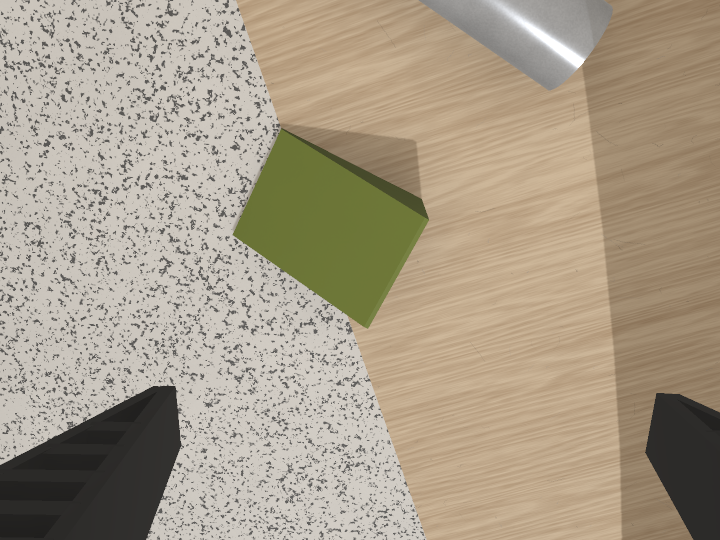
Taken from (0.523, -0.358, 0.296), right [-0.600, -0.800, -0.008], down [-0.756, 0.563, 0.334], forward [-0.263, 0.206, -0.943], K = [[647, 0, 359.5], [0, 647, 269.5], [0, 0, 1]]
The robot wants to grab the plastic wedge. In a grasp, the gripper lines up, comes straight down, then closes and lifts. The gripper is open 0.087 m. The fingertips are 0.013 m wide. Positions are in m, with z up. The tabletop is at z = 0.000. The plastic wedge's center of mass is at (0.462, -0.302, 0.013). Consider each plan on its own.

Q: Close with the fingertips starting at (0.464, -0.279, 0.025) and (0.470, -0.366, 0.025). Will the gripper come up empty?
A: Yes

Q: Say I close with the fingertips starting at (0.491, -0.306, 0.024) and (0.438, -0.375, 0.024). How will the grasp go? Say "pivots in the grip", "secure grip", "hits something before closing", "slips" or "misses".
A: slips
